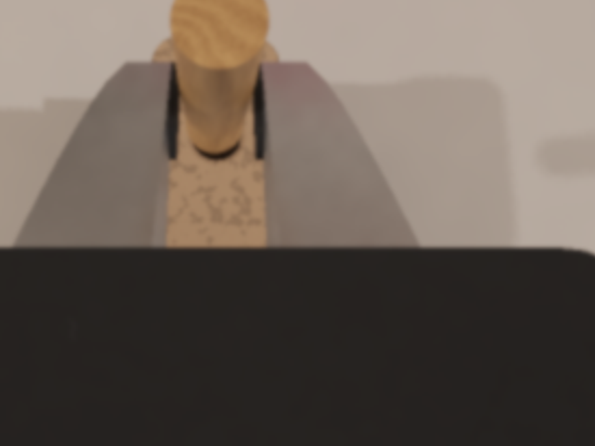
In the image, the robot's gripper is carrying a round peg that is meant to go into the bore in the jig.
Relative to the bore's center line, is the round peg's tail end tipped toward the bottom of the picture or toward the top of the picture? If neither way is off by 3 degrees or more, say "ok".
Down

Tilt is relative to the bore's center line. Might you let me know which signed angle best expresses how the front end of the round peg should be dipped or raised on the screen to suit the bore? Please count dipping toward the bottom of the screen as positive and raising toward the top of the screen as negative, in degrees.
+6°

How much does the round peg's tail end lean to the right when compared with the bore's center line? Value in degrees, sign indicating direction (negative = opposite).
1

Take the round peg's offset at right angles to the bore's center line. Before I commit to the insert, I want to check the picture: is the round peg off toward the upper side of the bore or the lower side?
It's off toward the lower side in the picture.
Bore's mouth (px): (216, 135)
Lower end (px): (214, 124)
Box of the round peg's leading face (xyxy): [186, 96, 242, 152]
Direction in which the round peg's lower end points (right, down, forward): [-0.01, 0.26, 0.97]

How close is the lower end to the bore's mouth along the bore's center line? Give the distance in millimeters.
Unclear from nearly end-on: about 20 to 44 mm. A look from the side would settle it.
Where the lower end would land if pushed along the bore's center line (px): (214, 159)
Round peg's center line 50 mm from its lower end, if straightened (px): (213, 48)
